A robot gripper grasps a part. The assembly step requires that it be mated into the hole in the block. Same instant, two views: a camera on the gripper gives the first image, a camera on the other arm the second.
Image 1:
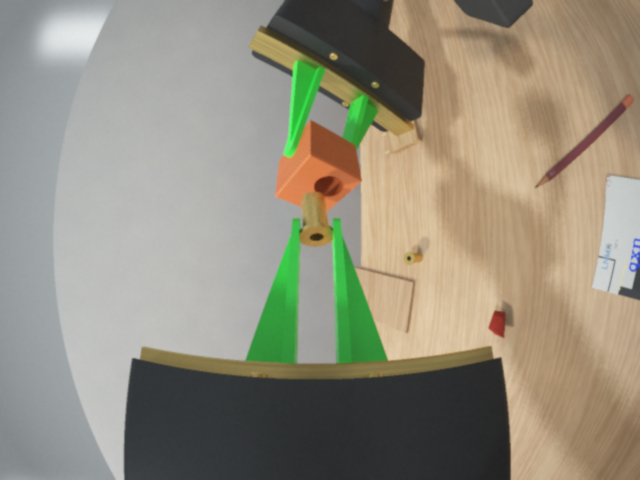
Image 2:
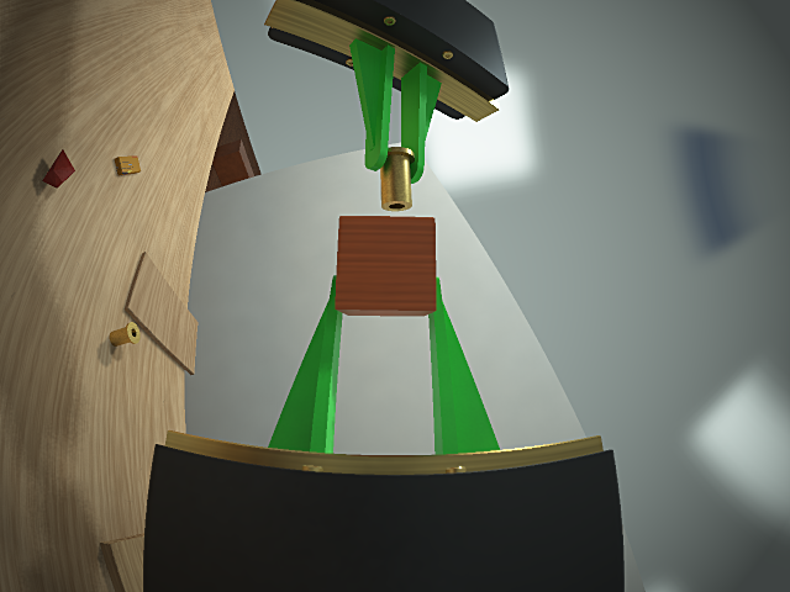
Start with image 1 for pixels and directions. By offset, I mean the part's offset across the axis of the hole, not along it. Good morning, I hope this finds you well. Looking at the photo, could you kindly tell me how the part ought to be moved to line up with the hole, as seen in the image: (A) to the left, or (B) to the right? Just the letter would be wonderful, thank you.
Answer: B
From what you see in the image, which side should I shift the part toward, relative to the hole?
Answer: The right
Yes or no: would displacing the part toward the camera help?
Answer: No
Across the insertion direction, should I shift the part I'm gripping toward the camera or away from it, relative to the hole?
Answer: I should shift it away from the camera.
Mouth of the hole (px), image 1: (328, 186)
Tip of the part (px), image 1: (313, 199)
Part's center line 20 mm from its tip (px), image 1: (316, 234)
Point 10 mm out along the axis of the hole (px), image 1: (329, 201)
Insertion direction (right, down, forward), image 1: [-0.02, -0.83, 0.56]
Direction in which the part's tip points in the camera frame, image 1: [-0.09, -0.83, 0.56]
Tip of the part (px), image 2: (396, 206)
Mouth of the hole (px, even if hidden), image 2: (376, 227)
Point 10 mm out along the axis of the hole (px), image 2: (377, 202)
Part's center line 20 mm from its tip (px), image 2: (394, 160)
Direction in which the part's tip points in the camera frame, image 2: [0.04, 0.99, -0.09]
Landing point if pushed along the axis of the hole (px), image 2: (396, 230)
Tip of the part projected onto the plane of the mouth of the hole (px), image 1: (312, 185)
